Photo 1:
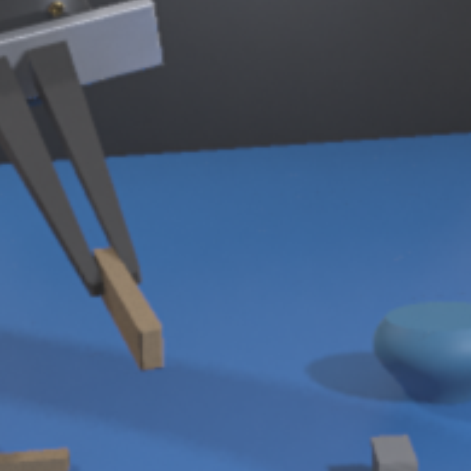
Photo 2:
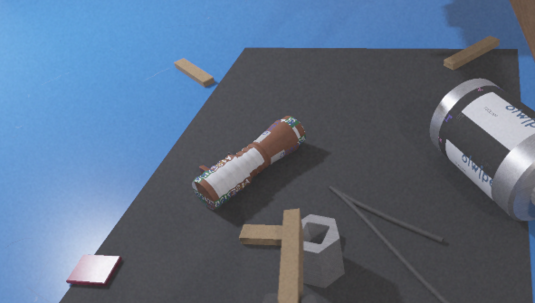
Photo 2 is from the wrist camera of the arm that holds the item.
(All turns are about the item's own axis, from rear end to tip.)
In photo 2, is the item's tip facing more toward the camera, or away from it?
away

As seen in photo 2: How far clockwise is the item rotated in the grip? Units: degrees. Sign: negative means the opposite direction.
-10.5

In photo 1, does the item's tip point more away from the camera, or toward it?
toward

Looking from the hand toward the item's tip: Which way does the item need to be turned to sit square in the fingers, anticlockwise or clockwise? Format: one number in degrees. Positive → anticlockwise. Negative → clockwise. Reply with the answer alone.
-10.5
